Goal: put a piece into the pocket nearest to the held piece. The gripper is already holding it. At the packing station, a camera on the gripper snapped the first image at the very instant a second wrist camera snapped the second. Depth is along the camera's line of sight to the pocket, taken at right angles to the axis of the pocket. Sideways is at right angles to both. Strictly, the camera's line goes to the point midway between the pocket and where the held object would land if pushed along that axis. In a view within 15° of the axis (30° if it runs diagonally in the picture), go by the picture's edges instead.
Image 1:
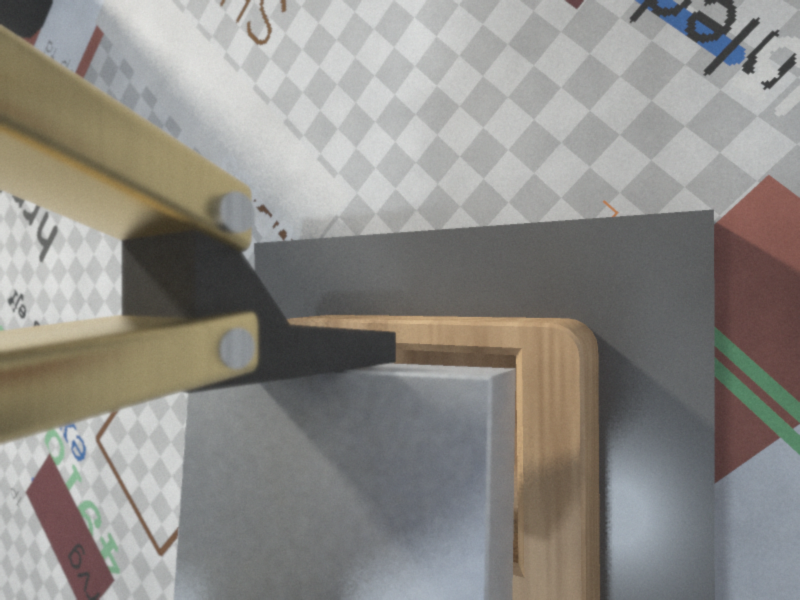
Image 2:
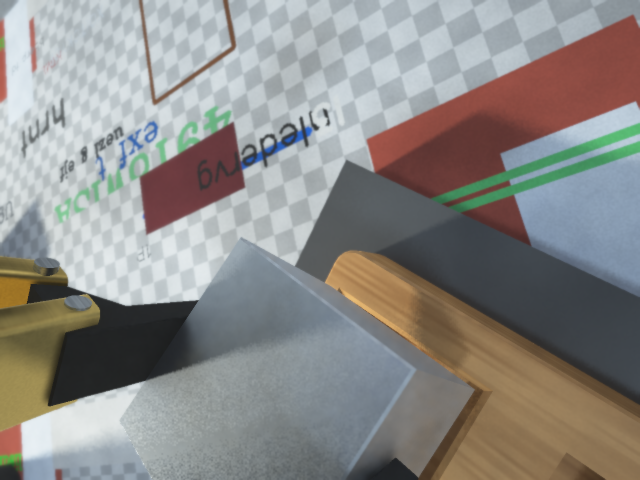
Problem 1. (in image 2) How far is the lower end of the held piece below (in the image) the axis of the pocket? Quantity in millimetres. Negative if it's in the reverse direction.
-2.7
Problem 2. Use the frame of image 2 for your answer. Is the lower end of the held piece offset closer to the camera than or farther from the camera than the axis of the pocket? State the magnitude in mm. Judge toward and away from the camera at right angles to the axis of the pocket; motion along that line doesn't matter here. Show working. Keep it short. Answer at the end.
Image 2: leading end at [344, 408], pocket at [366, 408]
Image 1: leading end at [401, 475], pocket at [420, 448]
Let g be the gap along the axis, d the offset away from image 2's camera, and s the offset downward in image 2
s ≈ -2.7 mm
In image 2 it looks 5.4 mm out along the axis: 0.49 g + 0.87 d + 0.02 s = 5.4
In image 1 it looks 3.0 mm across the axis (down is positive): -0.89 d + 0.47 s = 3.0
Solving: g = 19.6 mm, d = -4.8 mm
=> closer, 4.8 mm
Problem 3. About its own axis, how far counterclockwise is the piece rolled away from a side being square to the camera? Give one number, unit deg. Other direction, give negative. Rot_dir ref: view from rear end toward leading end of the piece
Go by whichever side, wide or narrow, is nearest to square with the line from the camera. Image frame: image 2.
-34
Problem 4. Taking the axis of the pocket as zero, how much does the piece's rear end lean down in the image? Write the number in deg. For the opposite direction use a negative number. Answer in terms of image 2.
-13
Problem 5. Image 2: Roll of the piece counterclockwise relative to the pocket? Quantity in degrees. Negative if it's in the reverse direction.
0
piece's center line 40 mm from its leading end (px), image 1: [325, 533]
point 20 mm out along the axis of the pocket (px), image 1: [378, 472]
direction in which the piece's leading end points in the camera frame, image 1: [0.28, 0.10, 0.95]
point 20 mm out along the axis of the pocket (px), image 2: [334, 425]
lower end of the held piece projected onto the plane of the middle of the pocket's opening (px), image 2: [375, 393]
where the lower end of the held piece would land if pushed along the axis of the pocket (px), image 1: [439, 451]
